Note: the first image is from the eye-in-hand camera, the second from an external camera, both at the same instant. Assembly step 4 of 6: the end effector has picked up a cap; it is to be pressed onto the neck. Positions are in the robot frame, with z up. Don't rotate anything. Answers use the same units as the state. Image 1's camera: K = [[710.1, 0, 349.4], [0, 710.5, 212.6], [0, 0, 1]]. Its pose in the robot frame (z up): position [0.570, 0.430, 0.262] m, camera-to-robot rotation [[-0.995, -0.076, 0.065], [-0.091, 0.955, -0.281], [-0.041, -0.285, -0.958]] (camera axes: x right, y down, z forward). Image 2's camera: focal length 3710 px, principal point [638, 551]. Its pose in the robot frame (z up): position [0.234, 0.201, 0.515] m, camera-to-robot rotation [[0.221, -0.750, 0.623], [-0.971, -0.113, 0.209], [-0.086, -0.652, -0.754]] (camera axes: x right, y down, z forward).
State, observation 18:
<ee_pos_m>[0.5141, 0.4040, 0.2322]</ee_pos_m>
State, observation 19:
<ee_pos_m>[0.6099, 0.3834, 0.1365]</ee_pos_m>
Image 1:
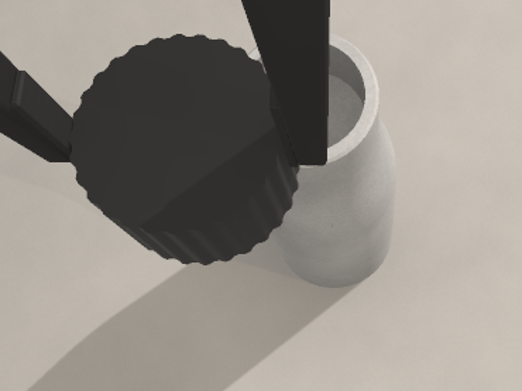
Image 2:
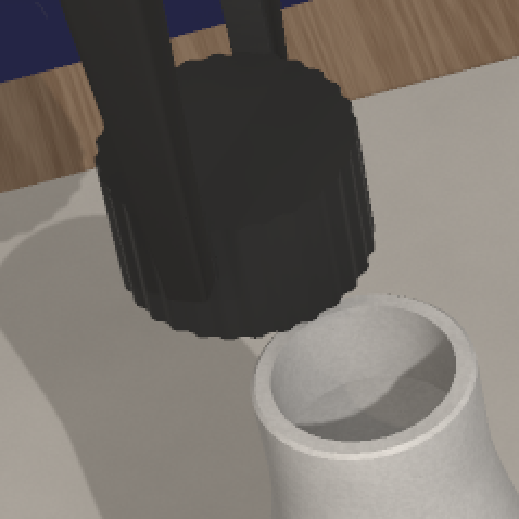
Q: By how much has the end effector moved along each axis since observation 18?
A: [0.0958, -0.0206, -0.0957]
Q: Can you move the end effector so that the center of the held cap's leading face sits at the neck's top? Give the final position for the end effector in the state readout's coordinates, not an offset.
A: [0.5927, 0.3610, 0.1302]
